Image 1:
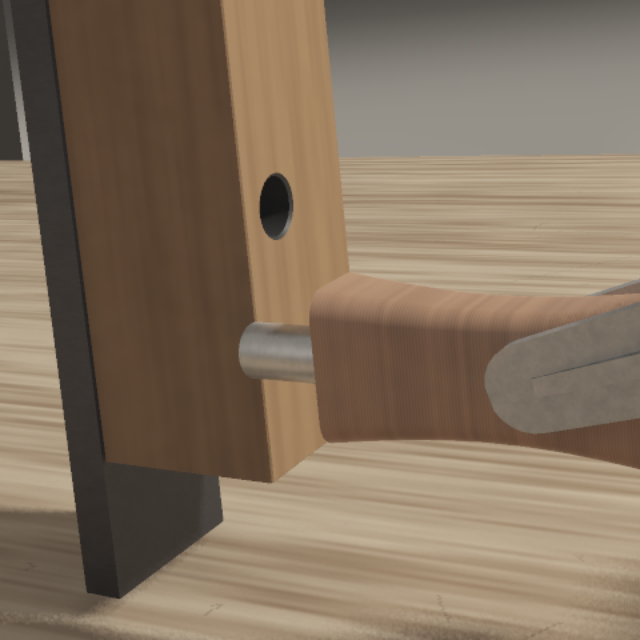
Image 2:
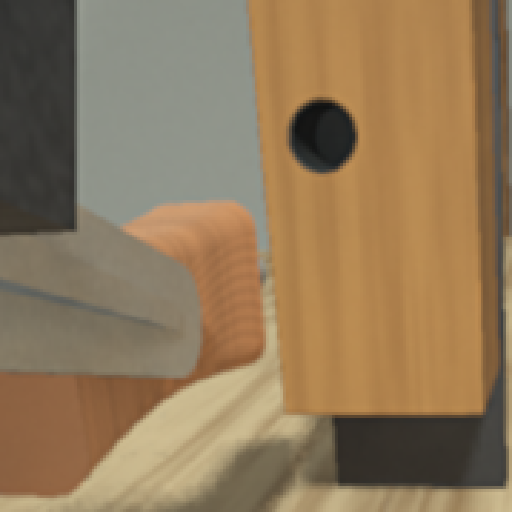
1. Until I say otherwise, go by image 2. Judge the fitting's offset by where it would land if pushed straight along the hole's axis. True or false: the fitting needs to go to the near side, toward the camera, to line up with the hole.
True
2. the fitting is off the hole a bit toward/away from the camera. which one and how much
away, 20.5 mm
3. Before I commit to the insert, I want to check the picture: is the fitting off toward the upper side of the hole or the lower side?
It's off toward the lower side in the picture.
